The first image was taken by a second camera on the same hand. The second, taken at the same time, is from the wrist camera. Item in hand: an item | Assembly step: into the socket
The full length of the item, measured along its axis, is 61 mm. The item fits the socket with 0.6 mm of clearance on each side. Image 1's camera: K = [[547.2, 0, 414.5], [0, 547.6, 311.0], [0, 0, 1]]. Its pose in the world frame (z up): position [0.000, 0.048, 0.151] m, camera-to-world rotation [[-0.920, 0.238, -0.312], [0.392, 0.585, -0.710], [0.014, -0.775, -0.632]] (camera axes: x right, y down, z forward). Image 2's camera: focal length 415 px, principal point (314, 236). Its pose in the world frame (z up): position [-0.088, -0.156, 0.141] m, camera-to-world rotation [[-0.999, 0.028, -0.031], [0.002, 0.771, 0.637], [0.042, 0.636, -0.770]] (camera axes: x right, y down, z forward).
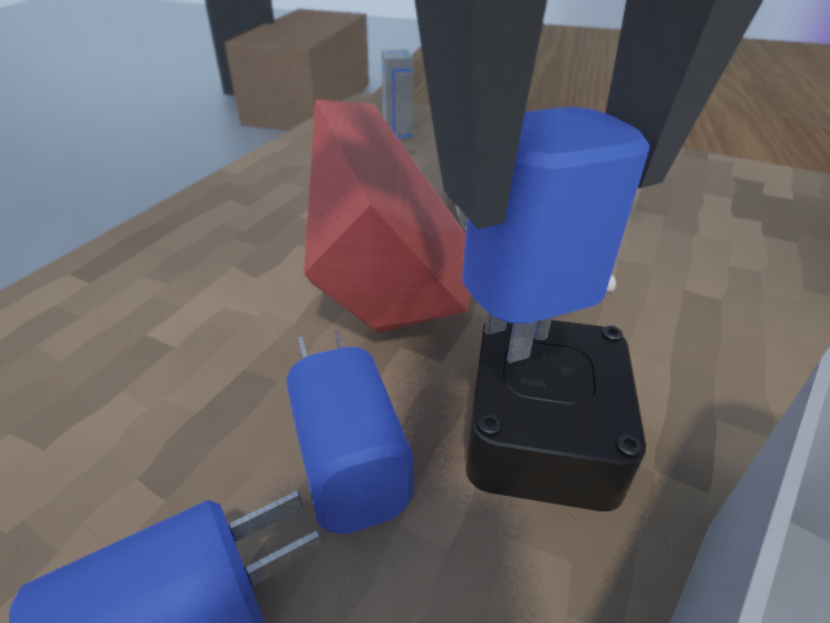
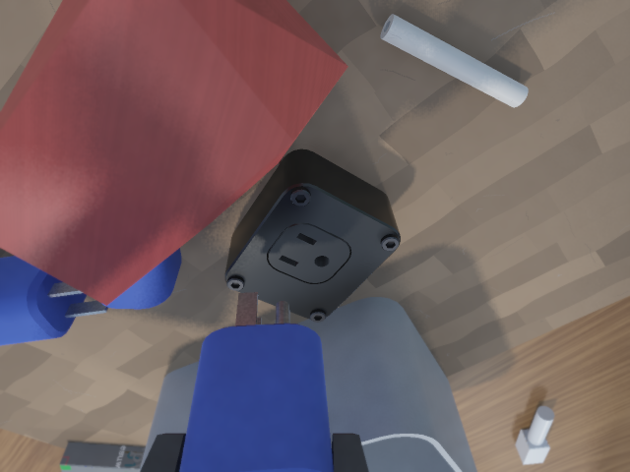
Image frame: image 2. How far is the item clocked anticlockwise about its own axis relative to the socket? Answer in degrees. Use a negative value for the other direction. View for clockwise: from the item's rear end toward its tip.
33
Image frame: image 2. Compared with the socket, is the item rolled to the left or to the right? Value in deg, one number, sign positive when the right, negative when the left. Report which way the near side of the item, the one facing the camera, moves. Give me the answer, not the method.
-33
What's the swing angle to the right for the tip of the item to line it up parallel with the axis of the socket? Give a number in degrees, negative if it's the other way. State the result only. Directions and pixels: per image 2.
1
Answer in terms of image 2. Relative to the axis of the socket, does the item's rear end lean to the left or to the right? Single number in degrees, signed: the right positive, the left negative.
1
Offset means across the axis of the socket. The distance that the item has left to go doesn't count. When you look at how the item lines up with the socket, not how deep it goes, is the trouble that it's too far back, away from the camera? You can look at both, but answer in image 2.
Yes
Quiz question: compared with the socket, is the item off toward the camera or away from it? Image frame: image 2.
Away from it
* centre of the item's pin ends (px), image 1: (521, 341)
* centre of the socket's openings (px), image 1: (548, 370)
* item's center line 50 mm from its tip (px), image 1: (553, 177)
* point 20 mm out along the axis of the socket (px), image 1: (560, 323)
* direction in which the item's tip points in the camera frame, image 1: [-0.03, 0.79, 0.61]
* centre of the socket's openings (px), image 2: (309, 255)
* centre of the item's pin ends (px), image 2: (265, 305)
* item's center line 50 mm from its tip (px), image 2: (259, 455)
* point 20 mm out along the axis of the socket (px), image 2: (310, 294)
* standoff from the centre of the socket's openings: 21.2 mm
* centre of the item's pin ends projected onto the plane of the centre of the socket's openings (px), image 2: (268, 263)
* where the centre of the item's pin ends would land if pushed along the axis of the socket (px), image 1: (512, 391)
